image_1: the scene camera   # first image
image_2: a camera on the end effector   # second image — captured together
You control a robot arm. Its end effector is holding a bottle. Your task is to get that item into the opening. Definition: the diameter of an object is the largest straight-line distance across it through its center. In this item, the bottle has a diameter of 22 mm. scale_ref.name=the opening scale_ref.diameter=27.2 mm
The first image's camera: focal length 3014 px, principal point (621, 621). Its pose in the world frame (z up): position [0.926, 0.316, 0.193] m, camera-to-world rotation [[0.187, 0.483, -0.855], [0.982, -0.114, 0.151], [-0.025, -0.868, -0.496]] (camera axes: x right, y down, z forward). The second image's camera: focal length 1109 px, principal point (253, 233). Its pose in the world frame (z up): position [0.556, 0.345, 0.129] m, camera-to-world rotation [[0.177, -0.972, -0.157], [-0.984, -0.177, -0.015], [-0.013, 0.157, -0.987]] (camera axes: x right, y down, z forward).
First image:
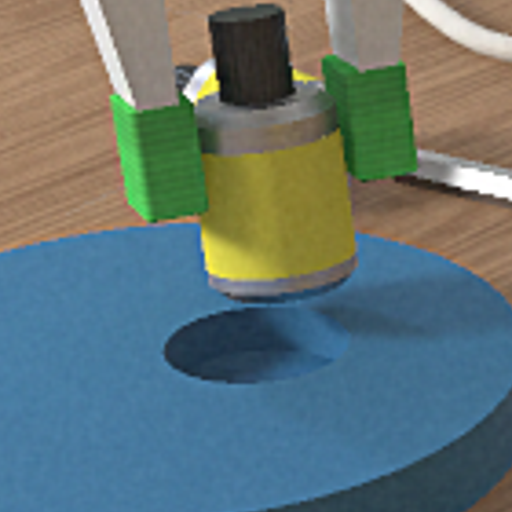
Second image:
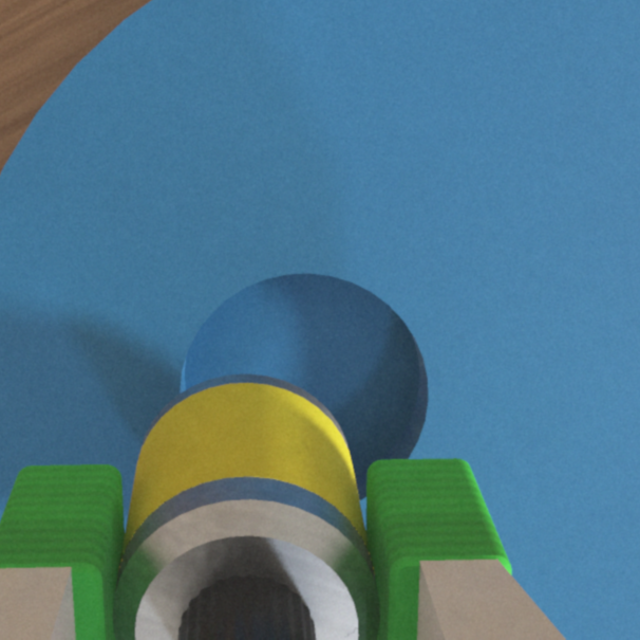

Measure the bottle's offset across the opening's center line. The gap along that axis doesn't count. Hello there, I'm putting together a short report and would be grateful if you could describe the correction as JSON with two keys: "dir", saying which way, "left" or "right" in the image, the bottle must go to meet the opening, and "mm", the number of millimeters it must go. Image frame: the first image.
{"dir": "left", "mm": 5.0}

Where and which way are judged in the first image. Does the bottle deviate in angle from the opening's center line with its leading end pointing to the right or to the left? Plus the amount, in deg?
3° right

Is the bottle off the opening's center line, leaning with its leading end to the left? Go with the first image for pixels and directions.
No

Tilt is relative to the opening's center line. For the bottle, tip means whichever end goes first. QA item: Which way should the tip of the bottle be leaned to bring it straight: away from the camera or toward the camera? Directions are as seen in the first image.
The tip should be leaned 7° away from the camera.

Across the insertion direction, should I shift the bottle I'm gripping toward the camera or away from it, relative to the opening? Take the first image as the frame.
I should shift it toward the camera.

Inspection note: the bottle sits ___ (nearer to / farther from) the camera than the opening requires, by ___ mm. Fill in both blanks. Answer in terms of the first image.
Farther from, 6.7 mm
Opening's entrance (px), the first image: (256, 343)
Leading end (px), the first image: (285, 285)
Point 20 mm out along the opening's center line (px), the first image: (244, 215)
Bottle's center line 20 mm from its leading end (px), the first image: (266, 152)
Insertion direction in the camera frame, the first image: [0.02, 0.87, 0.50]
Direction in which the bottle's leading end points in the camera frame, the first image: [0.10, 0.92, 0.39]
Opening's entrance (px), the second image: (303, 395)
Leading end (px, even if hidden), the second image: (244, 462)
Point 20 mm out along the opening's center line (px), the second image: (310, 461)
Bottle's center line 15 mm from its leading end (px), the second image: (245, 542)
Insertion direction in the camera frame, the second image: [0.01, -0.16, 0.99]
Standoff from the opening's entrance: 6.0 mm
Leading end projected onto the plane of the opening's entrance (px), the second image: (245, 442)
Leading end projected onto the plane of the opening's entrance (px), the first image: (289, 322)
